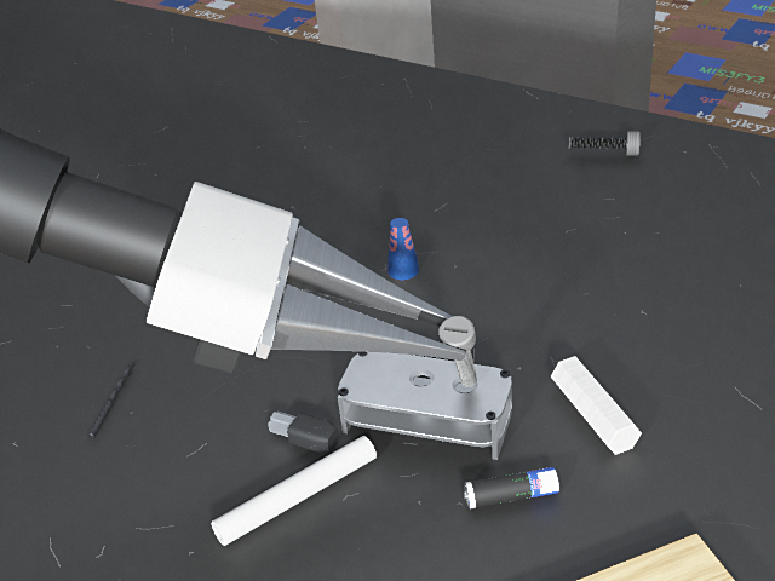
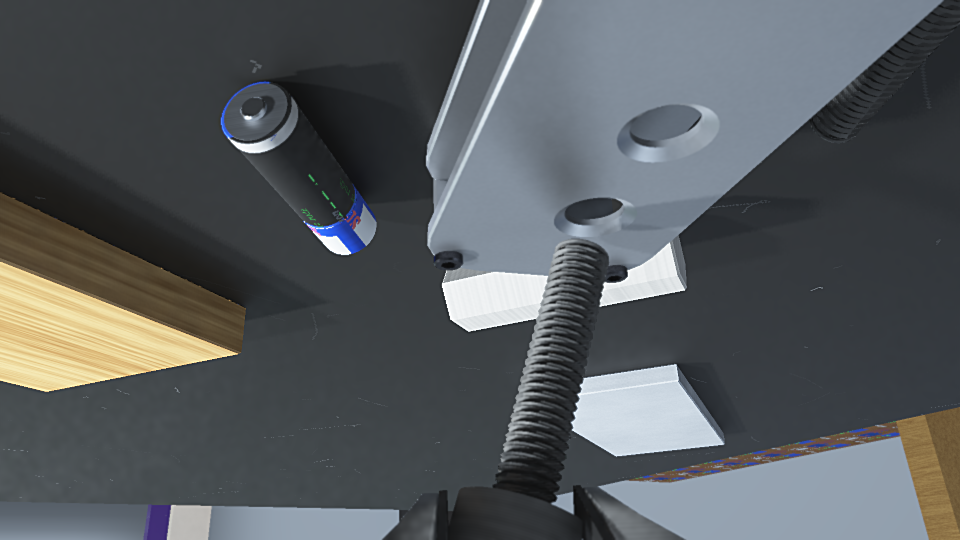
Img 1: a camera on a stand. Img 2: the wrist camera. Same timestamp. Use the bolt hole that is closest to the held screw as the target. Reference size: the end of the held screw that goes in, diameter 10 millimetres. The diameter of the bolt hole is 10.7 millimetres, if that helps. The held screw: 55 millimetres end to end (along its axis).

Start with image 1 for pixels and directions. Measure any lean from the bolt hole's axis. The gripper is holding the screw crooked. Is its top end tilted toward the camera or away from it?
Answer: toward

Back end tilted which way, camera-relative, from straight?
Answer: Toward the camera.

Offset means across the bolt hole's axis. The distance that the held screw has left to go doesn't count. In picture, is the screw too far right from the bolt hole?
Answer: Yes

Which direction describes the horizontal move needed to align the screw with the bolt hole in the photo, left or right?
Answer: Left

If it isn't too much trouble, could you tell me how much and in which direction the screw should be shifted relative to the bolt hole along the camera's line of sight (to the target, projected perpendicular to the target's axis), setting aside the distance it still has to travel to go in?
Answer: 2.5 mm away from the camera

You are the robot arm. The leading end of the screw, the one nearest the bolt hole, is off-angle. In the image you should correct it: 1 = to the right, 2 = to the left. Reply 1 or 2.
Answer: 2

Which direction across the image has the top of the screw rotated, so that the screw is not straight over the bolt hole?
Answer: Left

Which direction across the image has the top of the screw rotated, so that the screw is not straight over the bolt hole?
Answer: Left
